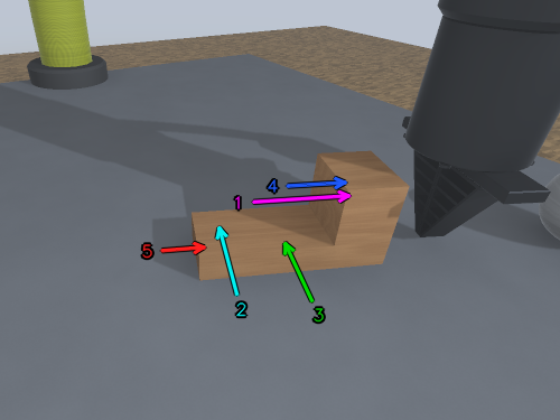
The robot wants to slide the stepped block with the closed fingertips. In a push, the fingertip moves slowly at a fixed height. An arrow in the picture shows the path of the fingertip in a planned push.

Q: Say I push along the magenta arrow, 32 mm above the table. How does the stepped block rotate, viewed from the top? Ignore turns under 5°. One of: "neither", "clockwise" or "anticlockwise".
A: neither
